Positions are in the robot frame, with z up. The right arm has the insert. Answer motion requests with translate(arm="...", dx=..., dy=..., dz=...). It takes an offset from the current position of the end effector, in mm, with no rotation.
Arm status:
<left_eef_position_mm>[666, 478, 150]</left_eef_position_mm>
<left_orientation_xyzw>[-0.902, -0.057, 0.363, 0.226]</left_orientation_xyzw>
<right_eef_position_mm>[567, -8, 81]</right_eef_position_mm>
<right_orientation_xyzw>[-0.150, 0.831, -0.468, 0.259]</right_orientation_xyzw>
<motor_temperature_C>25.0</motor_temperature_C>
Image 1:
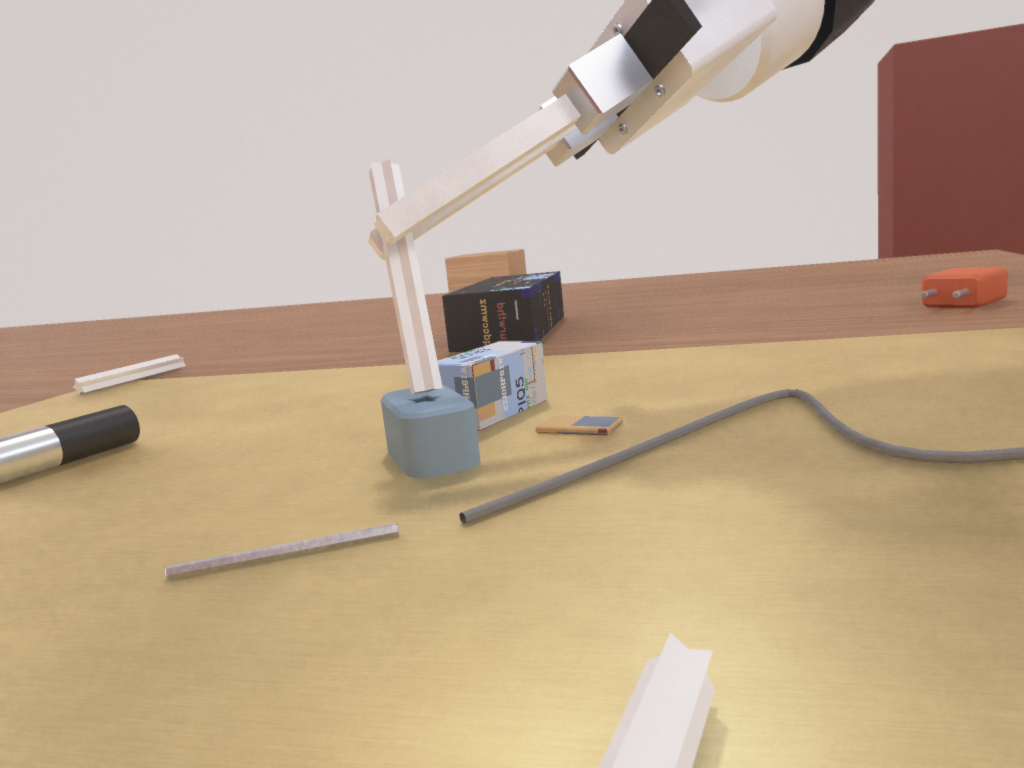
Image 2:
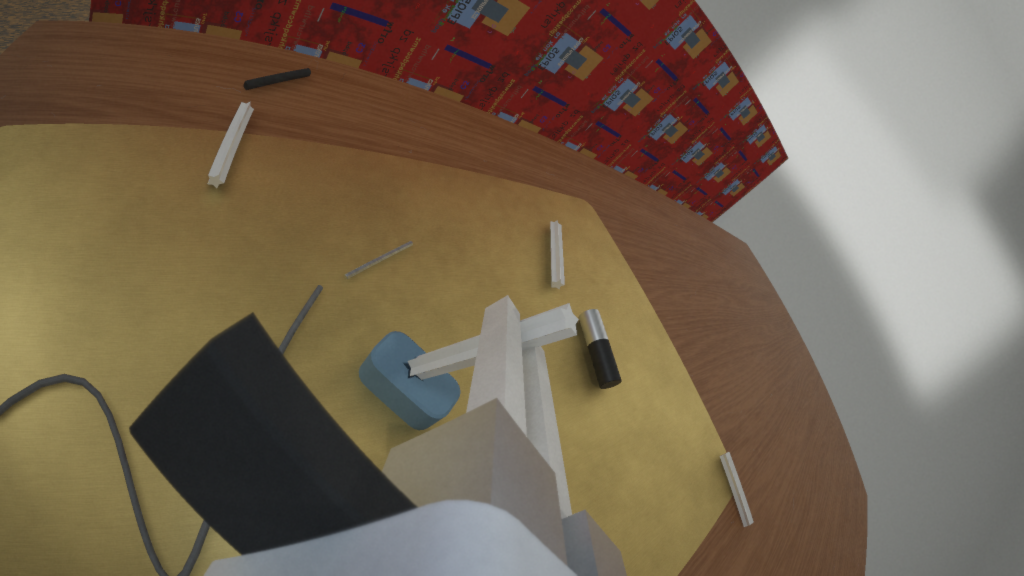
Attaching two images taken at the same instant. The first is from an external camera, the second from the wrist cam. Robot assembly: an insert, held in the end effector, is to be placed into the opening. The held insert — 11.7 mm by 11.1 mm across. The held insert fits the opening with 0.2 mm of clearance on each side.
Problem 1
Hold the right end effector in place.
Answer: translate(arm="right", dx=0, dy=0, dz=0)

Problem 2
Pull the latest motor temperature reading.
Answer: 25.0 C
